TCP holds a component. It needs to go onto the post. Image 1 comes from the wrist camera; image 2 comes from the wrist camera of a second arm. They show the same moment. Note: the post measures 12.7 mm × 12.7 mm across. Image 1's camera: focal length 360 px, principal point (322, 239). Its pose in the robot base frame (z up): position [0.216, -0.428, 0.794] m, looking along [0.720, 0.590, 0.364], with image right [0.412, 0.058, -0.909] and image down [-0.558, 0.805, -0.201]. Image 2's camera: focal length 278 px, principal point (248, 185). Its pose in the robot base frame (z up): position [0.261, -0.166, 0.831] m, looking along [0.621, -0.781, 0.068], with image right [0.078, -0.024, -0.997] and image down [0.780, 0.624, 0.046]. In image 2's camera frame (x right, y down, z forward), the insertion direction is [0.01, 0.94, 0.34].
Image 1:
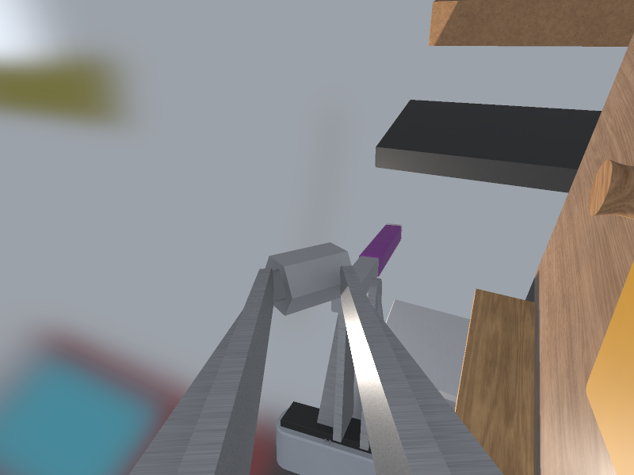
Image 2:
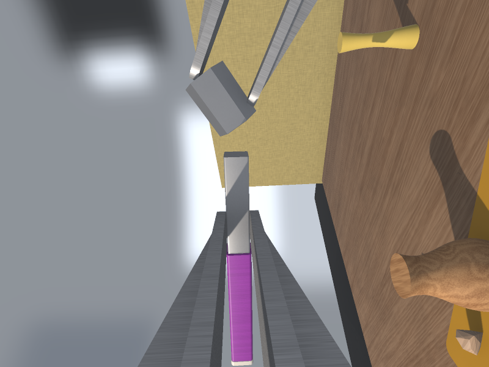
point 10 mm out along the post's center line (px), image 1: (336, 311)
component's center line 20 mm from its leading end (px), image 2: (217, 94)
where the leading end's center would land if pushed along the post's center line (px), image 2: (238, 144)
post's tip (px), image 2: (236, 154)
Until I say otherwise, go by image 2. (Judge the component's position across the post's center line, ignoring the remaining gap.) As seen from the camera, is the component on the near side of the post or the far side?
far
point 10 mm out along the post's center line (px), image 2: (235, 134)
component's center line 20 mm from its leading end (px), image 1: (301, 278)
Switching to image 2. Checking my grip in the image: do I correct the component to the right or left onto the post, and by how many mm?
Left, 2 mm
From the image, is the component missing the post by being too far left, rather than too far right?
No
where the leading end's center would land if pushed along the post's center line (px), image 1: (346, 260)
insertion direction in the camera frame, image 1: [0.36, -0.28, 0.89]
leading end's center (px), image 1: (338, 268)
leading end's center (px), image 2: (238, 124)
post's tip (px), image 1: (342, 302)
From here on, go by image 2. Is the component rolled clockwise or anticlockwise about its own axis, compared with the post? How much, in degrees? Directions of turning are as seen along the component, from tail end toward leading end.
26° anticlockwise
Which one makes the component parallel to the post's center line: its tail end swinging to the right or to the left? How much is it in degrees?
34° right
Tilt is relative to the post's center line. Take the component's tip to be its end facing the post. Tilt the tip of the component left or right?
Left
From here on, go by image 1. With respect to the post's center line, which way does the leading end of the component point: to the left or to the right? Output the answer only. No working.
right
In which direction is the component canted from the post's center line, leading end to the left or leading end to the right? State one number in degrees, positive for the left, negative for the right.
-34
